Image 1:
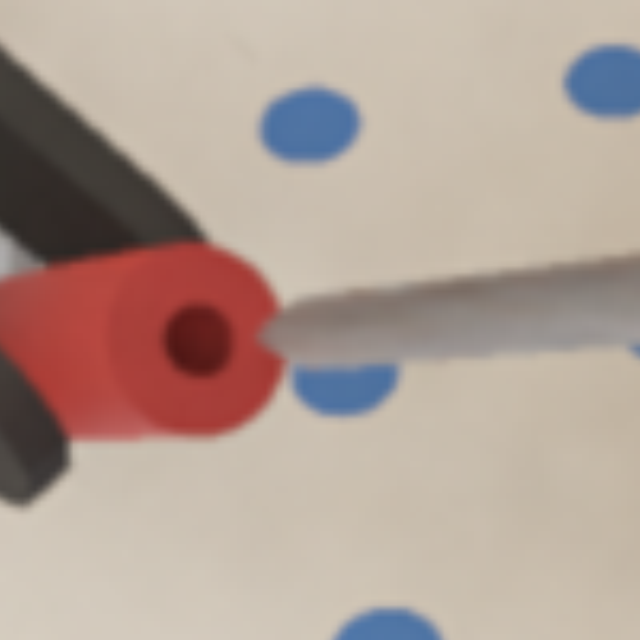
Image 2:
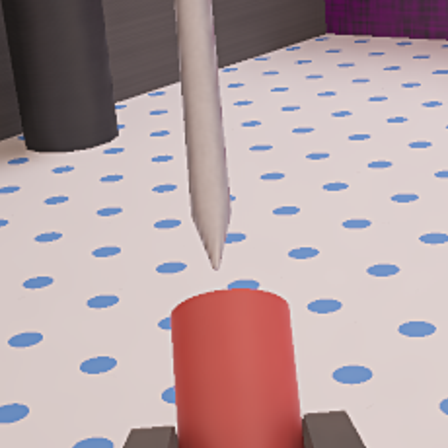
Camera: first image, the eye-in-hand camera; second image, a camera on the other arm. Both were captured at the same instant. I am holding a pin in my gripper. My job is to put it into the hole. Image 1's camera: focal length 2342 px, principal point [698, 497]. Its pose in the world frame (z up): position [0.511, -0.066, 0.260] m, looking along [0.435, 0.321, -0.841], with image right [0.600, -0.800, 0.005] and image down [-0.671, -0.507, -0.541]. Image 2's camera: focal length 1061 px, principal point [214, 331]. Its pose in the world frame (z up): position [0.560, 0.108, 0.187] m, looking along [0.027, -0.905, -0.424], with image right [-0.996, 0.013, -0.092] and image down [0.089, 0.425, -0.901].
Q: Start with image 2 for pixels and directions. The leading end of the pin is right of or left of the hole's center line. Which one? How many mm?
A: Left, 1.0 mm
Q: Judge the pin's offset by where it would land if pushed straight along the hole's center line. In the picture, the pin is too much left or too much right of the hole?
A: Too much left
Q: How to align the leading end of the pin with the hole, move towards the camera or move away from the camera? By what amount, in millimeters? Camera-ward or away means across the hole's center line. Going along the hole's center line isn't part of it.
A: Towards, 1.0 mm
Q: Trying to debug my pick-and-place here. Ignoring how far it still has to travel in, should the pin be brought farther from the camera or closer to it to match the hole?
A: Closer
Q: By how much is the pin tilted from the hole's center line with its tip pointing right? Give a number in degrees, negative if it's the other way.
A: 0
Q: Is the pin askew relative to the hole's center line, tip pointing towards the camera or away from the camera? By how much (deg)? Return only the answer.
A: 0°
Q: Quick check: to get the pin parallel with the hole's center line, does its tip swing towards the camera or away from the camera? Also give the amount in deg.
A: 0°
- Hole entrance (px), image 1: [199, 340]
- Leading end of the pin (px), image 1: [260, 337]
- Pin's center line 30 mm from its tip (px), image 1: [532, 310]
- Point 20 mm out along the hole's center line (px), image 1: [354, 324]
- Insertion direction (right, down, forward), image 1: [-0.59, -0.01, 0.80]
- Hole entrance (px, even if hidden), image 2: [229, 313]
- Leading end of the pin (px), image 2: [216, 269]
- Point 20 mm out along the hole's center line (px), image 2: [215, 144]
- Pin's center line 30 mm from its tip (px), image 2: [195, 34]
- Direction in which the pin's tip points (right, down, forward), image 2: [0.08, 0.92, -0.39]
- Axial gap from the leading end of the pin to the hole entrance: 5.6 mm
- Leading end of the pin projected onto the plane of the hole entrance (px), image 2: [220, 318]
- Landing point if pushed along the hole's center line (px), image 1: [220, 341]
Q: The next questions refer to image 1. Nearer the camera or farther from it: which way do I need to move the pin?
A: Nearer the camera.
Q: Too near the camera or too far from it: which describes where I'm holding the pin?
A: Too far from it.
